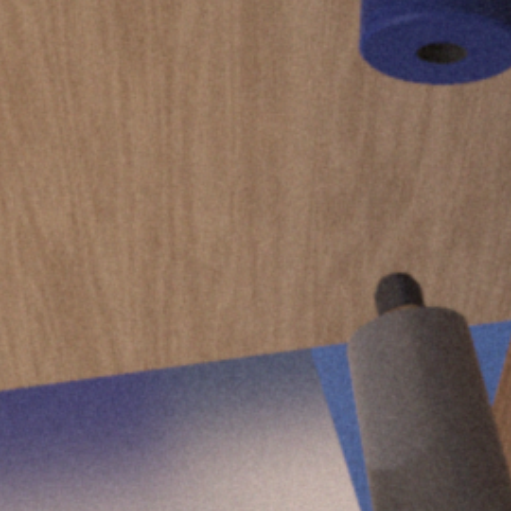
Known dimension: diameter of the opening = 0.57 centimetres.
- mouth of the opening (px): (441, 53)
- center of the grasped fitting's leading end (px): (395, 281)
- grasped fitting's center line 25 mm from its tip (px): (443, 501)
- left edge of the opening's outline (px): (415, 53)
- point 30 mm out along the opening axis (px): (435, 323)
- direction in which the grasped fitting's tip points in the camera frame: [-0.17, -0.90, 0.40]
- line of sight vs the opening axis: 66 degrees
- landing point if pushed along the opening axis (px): (401, 46)
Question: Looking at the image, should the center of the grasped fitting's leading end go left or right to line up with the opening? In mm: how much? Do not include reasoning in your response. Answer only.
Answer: right, 4 mm
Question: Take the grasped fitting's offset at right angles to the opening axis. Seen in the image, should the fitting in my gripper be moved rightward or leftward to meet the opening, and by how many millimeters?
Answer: Rightward, 4 mm
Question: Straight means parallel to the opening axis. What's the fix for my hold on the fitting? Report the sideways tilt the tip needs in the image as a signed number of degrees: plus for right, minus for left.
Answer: 12°
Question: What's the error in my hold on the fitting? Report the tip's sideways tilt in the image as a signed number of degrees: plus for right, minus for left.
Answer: -12°
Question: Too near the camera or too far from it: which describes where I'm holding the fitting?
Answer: Too near the camera.
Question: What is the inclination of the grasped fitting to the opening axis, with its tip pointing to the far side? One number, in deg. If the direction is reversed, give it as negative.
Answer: 18
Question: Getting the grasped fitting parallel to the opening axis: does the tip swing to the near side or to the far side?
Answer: near side
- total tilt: 22 degrees
